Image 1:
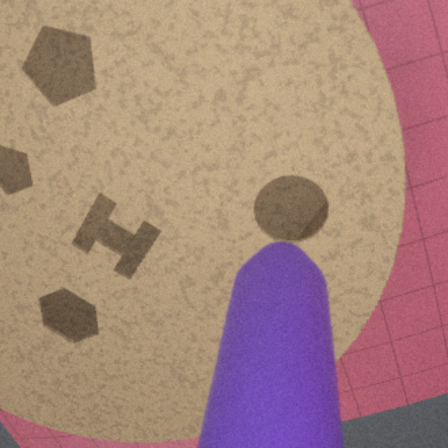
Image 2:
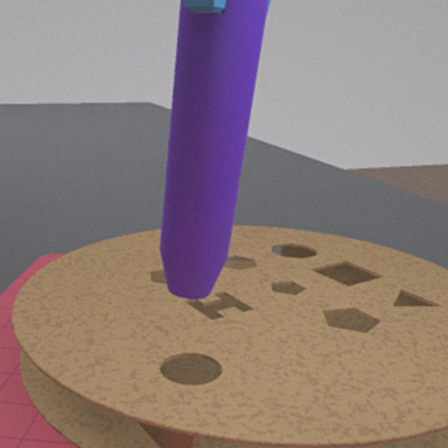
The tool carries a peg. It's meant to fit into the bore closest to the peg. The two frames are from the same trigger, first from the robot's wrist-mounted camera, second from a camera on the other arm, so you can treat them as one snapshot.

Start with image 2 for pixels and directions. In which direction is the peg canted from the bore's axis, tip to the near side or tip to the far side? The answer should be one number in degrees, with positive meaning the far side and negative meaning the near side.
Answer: 1

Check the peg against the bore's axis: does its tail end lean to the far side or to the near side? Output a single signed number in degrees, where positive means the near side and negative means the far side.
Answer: 1
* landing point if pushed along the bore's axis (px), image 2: (186, 362)
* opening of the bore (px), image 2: (190, 368)
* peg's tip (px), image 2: (189, 290)
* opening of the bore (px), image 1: (291, 210)
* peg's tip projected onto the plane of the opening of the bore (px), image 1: (281, 218)
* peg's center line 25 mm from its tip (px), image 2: (197, 218)
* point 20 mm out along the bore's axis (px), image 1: (292, 240)
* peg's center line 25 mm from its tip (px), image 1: (278, 315)

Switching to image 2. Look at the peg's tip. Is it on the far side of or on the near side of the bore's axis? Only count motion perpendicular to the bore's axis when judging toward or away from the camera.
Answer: far side

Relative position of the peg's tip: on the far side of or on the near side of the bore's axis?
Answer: far side
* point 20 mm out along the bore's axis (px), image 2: (192, 319)

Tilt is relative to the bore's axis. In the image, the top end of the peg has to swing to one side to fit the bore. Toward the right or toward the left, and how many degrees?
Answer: Toward the left, 5°

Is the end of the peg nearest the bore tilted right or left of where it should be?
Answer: left

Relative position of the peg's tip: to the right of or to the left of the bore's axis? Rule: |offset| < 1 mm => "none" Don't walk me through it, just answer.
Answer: left

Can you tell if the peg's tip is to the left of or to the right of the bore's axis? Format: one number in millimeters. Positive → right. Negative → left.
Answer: -2
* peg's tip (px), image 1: (281, 267)
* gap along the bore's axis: 30 mm

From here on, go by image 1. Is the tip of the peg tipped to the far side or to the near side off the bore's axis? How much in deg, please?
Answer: 5° to the far side

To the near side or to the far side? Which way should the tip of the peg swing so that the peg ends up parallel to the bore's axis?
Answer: near side

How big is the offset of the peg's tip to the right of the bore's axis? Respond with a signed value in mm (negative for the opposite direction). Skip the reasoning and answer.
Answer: -3
